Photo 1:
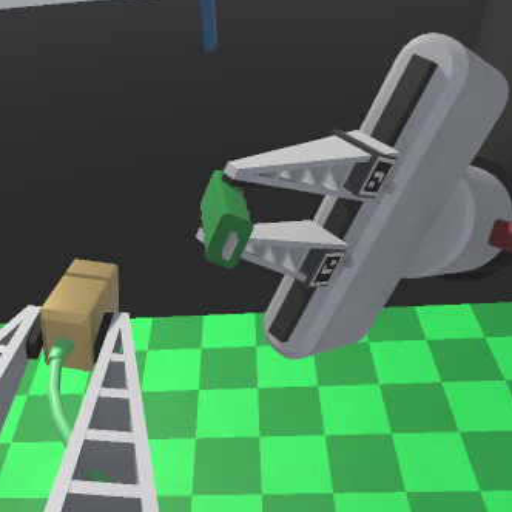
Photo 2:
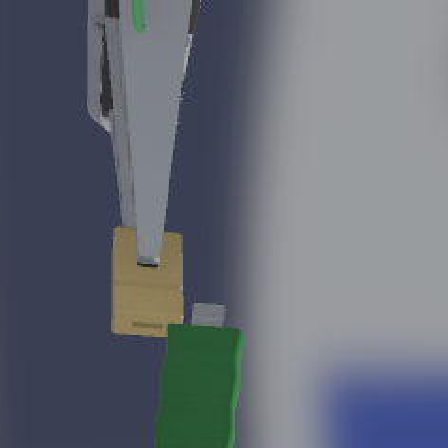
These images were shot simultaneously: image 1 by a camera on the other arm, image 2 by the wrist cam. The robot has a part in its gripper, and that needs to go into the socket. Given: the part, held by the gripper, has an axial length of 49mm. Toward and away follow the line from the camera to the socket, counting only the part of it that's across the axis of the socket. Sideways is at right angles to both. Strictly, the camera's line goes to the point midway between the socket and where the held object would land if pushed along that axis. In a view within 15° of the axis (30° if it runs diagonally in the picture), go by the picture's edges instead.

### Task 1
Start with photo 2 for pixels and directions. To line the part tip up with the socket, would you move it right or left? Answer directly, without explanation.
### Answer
Left
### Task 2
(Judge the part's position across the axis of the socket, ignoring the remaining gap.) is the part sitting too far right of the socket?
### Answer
yes
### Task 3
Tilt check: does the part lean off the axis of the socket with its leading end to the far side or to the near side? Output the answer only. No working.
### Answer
Near side
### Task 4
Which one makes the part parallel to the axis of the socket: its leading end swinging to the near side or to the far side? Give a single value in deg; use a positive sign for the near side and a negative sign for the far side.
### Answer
-10
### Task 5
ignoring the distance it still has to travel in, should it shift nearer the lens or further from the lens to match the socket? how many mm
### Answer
further from the lens, 30.5 mm
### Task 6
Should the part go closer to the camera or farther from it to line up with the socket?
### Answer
Farther
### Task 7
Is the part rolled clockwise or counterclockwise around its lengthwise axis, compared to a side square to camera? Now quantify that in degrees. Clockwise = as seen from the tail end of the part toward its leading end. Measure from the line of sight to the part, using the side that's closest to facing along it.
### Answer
Unclear from this view: somewhere between 11° clockwise and 17° counterclockwise. A closer look or another angle would help.
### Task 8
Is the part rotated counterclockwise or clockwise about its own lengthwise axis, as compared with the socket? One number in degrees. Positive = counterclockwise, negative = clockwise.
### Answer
+19
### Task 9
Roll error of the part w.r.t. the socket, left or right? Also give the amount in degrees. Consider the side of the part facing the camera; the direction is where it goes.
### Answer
19° left
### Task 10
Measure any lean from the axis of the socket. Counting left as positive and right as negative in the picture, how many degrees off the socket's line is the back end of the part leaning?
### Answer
7°
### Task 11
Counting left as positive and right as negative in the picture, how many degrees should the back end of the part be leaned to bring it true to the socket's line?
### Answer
-7°
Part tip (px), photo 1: [230, 249]
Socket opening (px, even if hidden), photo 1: [97, 287]
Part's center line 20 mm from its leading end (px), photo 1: [225, 222]
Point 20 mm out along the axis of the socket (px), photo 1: [118, 250]
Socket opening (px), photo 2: [147, 325]
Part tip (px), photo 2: [209, 305]
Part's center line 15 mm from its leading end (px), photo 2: [201, 378]
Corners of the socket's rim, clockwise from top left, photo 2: [132, 321], [162, 324], [161, 329], [131, 326]
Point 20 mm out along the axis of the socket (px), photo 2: [147, 403]
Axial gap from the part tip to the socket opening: 11.5 mm
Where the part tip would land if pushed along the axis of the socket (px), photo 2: [207, 254]
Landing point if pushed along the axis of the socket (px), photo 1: [225, 272]
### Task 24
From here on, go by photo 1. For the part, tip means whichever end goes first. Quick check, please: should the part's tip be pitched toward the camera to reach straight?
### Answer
No
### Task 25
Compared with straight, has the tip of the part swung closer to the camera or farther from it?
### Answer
closer
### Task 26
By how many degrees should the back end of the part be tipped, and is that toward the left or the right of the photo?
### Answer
8°, toward the right.
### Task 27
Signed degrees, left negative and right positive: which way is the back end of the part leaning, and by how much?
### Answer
-8°
